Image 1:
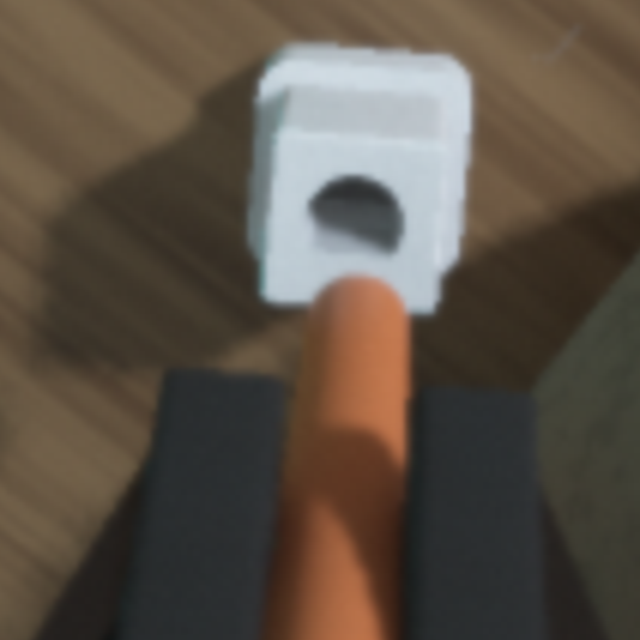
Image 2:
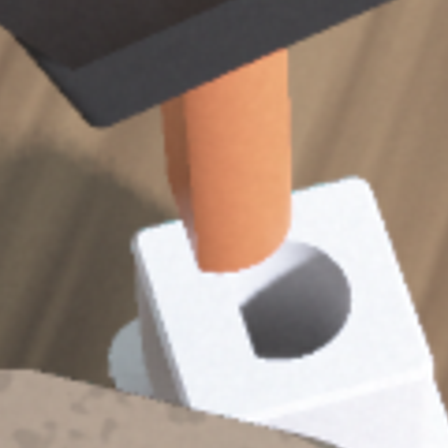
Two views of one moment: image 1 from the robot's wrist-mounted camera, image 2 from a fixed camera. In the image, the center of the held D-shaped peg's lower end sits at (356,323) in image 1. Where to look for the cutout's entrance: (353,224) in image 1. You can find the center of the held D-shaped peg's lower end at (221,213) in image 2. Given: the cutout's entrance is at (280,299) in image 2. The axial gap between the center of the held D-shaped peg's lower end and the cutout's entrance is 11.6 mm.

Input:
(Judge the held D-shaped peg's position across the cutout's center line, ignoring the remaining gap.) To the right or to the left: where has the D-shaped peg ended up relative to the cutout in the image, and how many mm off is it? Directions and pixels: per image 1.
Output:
To the right, 0.9 mm
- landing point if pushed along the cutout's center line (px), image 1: (361,265)
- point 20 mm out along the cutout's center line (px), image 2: (271,95)
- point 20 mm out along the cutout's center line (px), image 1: (343,326)
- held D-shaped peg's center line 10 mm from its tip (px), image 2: (214,106)
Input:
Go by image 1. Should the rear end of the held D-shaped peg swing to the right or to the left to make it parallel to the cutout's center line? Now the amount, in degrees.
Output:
0 degrees
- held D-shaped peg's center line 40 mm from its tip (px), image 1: (332,612)
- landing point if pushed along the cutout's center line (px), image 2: (229,326)
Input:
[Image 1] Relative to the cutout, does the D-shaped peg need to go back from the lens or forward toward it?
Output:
Forward toward the lens, 3.2 mm.
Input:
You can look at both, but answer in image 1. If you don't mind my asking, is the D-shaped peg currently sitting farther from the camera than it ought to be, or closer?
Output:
farther
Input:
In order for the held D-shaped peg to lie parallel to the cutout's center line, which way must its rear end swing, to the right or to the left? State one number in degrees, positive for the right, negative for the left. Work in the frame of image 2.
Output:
0
